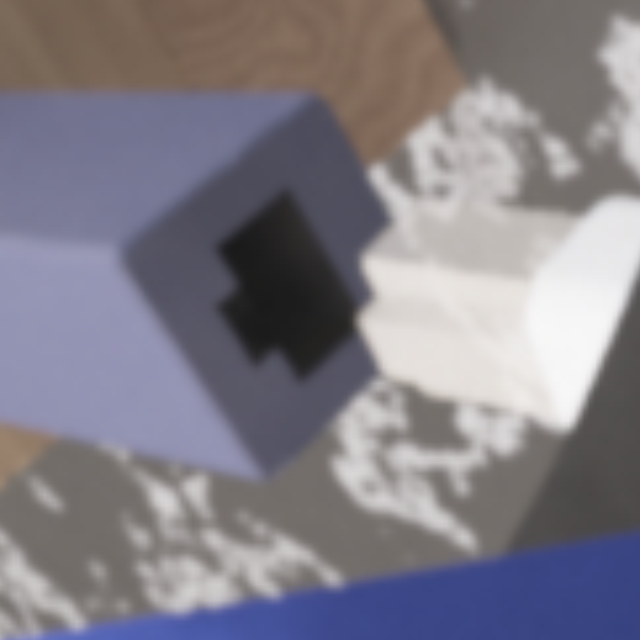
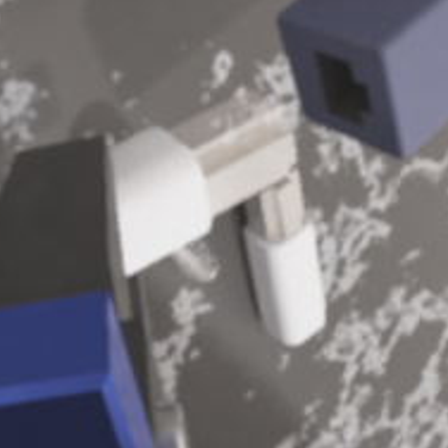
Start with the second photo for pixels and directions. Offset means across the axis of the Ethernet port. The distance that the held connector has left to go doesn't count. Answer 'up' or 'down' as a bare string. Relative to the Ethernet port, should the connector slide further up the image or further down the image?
down
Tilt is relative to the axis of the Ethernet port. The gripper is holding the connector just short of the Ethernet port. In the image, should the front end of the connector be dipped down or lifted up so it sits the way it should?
up
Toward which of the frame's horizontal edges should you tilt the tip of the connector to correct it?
Toward the top edge
